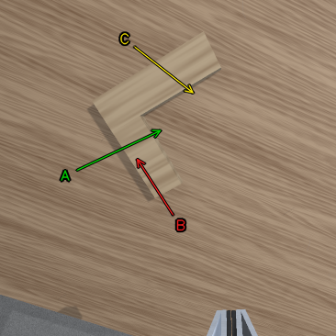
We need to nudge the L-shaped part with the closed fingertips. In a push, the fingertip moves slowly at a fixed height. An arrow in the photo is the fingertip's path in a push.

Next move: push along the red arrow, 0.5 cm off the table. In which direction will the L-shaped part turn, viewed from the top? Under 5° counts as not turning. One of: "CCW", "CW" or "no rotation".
CW
